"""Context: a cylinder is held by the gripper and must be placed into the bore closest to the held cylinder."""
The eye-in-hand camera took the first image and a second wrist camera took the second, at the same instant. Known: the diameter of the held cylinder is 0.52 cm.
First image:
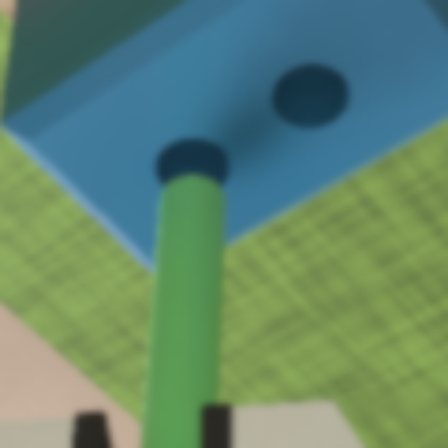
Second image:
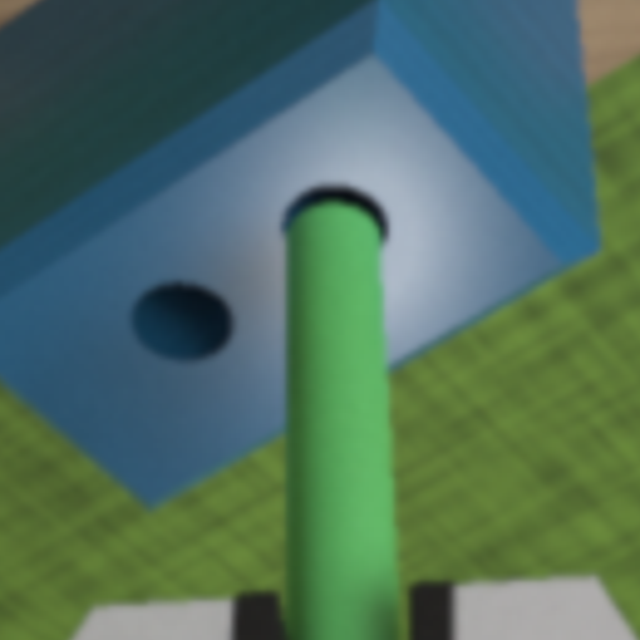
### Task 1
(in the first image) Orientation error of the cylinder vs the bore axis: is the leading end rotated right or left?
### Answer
Right
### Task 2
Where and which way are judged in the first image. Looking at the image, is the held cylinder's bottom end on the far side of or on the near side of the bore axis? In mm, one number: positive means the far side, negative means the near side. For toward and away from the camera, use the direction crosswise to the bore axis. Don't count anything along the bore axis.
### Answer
1.1
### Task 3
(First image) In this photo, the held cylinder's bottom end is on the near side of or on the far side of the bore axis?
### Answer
Far side
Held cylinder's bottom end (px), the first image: (193, 199)
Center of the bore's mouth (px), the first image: (192, 168)
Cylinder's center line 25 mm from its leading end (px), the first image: (178, 435)
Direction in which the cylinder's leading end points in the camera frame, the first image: [0.03, -0.73, 0.69]
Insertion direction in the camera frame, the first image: [-0.01, -0.72, 0.69]
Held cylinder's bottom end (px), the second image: (332, 239)
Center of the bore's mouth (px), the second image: (335, 227)
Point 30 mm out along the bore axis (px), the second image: (321, 622)
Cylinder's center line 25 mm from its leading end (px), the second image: (341, 566)
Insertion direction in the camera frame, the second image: [-0.01, -0.72, 0.69]
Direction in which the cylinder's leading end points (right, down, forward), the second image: [-0.05, -0.72, 0.69]
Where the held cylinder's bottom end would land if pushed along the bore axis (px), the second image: (333, 211)
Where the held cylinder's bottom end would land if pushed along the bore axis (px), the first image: (193, 179)
